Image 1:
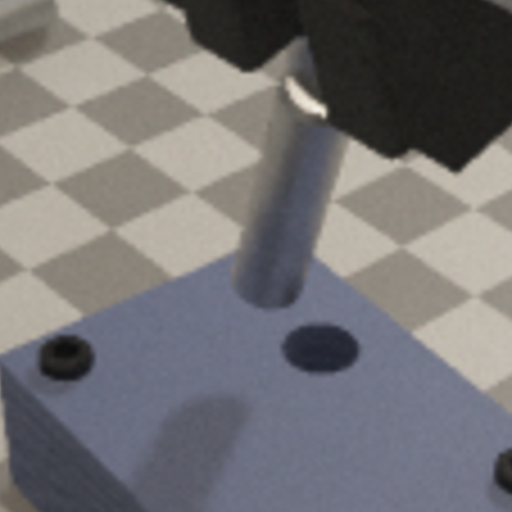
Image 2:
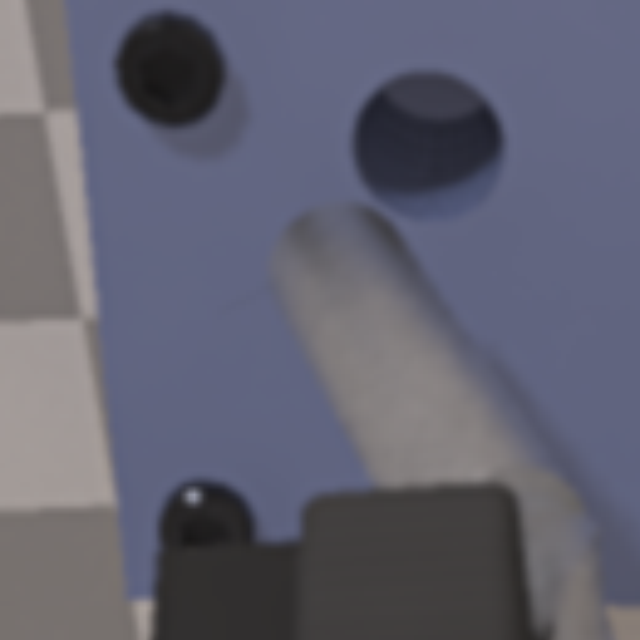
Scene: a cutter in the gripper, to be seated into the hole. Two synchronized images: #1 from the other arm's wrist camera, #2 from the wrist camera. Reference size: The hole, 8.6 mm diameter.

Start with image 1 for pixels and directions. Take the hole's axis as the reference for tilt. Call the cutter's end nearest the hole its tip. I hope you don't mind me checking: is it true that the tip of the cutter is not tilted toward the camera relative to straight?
Yes
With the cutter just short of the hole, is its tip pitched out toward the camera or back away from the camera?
Back away from the camera
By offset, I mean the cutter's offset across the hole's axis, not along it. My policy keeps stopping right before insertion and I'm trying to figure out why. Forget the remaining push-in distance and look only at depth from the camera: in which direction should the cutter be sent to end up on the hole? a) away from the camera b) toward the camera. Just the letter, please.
b
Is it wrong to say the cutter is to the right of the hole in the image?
Yes
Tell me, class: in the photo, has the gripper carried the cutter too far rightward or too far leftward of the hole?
It has carried it too far leftward.
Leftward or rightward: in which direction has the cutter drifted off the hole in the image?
Leftward
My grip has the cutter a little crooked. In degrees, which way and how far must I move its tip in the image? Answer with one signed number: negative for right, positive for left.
-9°
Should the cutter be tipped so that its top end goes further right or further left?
left
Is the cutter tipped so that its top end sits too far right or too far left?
right
